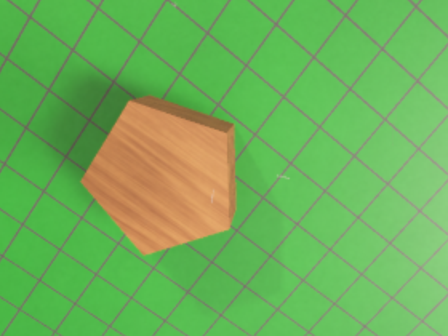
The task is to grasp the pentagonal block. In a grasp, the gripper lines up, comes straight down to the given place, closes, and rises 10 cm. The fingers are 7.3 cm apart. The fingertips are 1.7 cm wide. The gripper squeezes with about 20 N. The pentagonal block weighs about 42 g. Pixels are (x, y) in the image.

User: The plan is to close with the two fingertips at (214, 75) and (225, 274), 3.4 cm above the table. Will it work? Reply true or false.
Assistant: false
